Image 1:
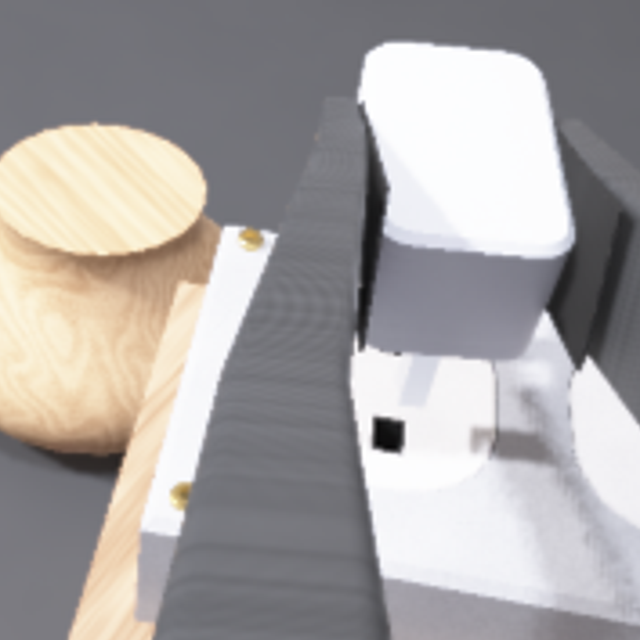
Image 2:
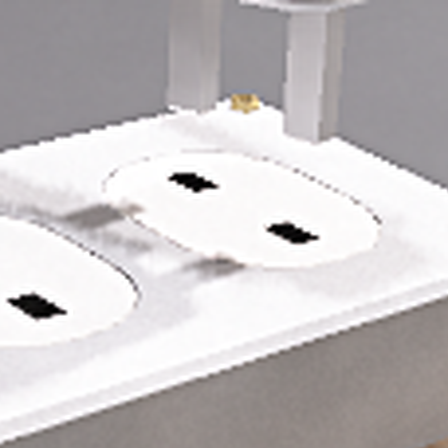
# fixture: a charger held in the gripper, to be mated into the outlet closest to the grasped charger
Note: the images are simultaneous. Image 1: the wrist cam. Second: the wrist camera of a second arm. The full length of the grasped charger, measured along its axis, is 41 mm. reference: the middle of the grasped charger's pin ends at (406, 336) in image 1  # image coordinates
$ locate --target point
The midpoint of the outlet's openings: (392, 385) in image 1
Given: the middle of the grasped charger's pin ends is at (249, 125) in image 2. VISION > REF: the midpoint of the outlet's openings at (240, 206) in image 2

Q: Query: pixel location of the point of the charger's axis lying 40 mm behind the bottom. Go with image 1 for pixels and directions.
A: (463, 142)

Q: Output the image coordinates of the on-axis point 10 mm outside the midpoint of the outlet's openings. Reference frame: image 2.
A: (249, 137)

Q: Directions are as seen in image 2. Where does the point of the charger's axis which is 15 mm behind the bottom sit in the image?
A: (255, 9)

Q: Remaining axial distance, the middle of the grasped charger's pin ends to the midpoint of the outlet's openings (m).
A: 0.012 m

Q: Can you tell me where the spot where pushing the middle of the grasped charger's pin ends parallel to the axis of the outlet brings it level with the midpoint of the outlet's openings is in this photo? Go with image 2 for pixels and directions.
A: (239, 206)

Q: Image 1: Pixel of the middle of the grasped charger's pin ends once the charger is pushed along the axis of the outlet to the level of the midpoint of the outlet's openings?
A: (392, 386)

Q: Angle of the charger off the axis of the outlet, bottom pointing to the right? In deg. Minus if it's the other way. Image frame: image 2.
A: 4

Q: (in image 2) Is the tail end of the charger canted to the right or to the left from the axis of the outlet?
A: Left

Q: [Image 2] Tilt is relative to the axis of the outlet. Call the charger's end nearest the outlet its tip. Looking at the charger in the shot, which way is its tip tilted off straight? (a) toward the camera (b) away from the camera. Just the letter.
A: a

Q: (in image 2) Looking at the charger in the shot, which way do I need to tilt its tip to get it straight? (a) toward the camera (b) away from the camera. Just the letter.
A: b

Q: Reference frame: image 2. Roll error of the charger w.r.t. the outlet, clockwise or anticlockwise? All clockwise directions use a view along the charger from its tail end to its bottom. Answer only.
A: Anticlockwise

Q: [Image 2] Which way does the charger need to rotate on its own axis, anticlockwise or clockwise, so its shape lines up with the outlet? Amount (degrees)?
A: Clockwise, 7°
